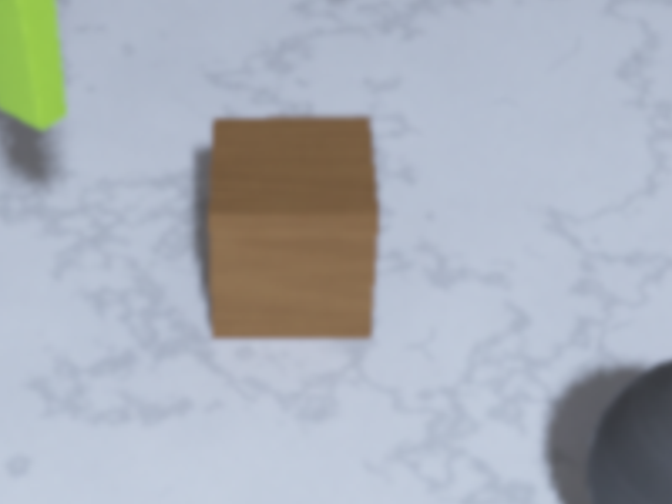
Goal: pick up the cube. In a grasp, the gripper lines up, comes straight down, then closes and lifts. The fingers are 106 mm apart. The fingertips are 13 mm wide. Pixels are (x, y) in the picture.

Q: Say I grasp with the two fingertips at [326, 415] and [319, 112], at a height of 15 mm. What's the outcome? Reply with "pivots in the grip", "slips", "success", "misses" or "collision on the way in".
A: success
